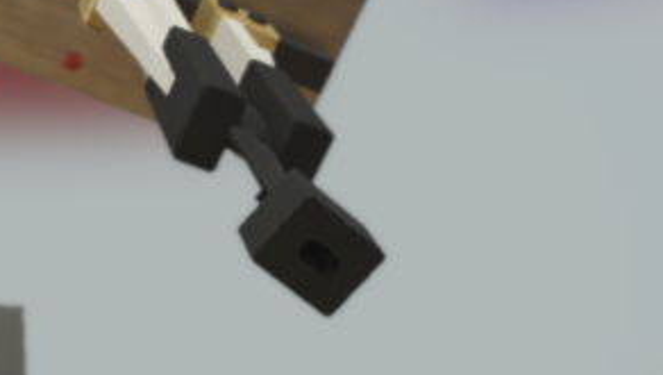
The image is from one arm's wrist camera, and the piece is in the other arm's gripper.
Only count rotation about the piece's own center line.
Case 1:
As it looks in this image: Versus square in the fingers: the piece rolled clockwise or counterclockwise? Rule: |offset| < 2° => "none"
clockwise

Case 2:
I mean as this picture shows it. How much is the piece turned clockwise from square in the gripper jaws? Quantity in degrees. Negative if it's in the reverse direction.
17

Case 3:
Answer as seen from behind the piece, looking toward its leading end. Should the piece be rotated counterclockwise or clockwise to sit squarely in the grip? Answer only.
clockwise

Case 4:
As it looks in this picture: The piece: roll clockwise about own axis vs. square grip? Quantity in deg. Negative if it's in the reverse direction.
17
